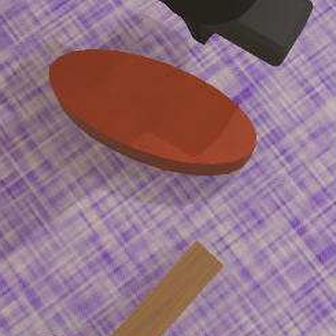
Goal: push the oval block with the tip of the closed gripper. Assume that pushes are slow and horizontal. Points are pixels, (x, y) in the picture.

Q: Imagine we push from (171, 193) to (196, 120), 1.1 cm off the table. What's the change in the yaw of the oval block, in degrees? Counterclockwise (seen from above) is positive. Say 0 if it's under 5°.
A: 32
